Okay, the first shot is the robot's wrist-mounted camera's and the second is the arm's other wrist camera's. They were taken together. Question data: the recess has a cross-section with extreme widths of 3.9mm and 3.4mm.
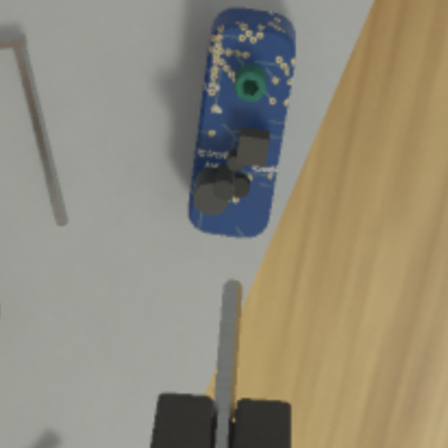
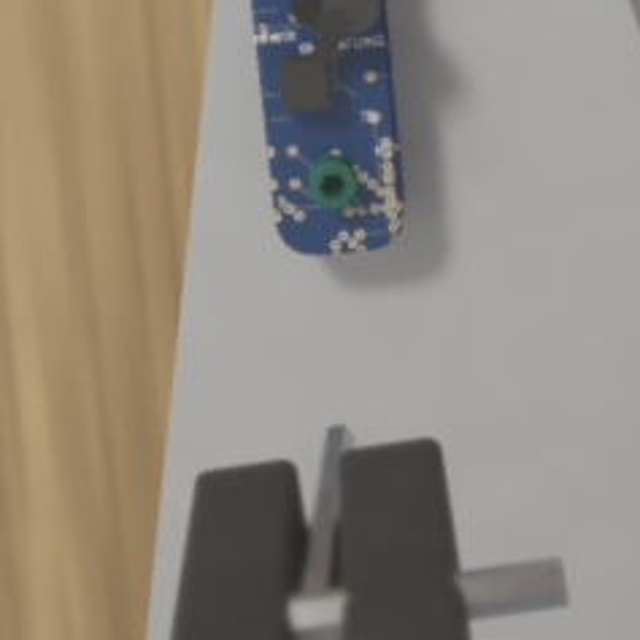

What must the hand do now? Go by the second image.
Swing the held hex key's tail end 11.5 degrees farther from the camera, pivoting on its tip. Turn it 3.5 degrees clockwise, as seen from its tail end. Then slide it straight in.
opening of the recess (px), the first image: (249, 87)
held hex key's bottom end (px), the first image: (232, 285)
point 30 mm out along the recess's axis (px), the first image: (244, 148)
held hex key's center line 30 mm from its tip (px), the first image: (222, 433)
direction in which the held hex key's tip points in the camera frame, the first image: [0.00, -0.66, 0.75]
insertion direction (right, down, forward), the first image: [-0.02, -0.49, 0.87]
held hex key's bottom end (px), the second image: (338, 439)
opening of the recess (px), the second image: (333, 186)
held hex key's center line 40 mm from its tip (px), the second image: (320, 588)
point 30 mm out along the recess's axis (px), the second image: (334, 260)
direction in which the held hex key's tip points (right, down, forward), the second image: [0.04, 0.02, 1.00]
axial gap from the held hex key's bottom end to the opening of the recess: 78.9 mm
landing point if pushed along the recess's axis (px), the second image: (333, 184)
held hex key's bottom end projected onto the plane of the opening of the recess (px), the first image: (249, 88)
